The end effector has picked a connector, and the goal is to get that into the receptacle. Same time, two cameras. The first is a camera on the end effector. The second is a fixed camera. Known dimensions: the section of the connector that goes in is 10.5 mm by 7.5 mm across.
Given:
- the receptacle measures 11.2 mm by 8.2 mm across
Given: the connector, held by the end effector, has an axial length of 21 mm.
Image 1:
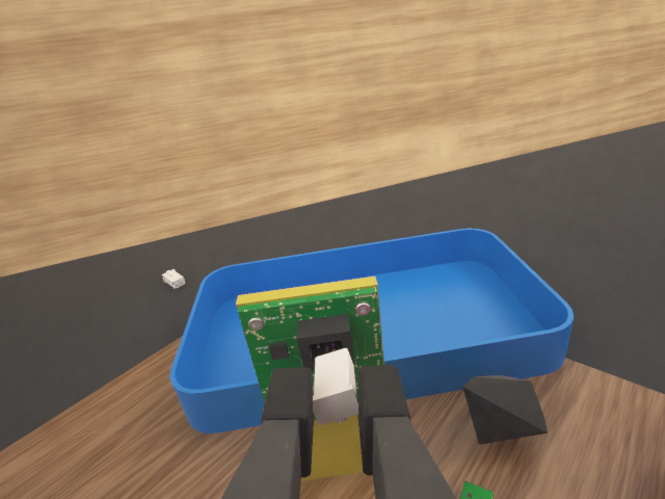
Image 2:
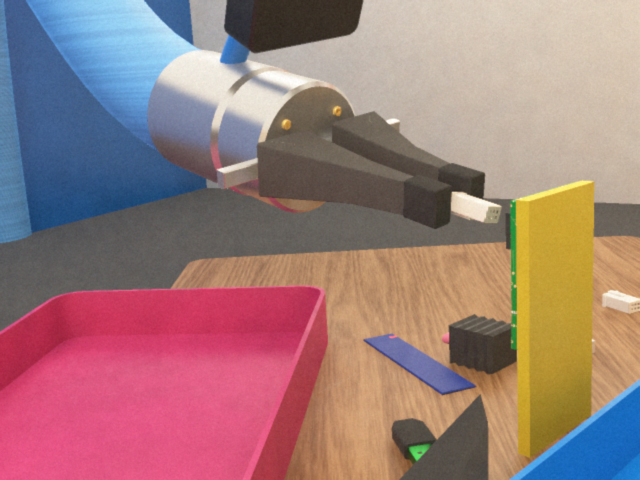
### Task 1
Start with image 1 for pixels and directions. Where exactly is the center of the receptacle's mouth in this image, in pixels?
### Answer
[326, 351]
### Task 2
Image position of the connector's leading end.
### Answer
[334, 361]
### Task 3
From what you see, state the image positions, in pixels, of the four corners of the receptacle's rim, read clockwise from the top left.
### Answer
[308, 344], [341, 340], [344, 358], [312, 362]
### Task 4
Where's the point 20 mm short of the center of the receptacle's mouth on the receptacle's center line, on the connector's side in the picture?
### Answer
[329, 398]
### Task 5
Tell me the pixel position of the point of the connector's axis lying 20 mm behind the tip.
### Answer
[335, 405]
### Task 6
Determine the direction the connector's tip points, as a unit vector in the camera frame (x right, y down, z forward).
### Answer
[-0.02, -0.30, 0.95]
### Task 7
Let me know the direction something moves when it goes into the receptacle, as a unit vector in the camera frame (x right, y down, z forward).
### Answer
[-0.08, -0.47, 0.88]
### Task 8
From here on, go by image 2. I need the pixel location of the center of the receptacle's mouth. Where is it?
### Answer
[517, 226]
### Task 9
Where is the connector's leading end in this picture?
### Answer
[493, 214]
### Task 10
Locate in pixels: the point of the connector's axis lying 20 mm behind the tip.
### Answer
[455, 201]
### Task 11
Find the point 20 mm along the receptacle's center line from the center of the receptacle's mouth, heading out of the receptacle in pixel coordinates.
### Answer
[477, 222]
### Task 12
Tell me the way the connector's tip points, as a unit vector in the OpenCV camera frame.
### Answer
[0.67, 0.30, -0.68]
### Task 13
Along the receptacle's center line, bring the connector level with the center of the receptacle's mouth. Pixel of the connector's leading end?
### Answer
[514, 216]
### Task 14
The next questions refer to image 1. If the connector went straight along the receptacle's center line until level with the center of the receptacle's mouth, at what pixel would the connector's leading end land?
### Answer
[332, 340]
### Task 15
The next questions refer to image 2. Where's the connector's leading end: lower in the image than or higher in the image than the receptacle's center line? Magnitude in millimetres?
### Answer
Higher, 4 mm
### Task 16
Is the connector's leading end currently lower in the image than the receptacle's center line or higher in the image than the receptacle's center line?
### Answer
Higher
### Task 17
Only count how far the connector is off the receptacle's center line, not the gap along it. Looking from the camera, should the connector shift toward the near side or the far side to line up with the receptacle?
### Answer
Far side
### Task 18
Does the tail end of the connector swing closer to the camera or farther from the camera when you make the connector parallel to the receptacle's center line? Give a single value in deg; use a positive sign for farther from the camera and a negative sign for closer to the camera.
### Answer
0.8
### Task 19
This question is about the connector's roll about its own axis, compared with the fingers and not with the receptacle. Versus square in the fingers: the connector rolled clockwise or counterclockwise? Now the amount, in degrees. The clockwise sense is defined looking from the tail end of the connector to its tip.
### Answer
Counterclockwise, 17.8°
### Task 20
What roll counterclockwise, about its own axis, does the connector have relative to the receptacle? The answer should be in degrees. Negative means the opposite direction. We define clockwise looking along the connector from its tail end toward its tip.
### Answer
11.4
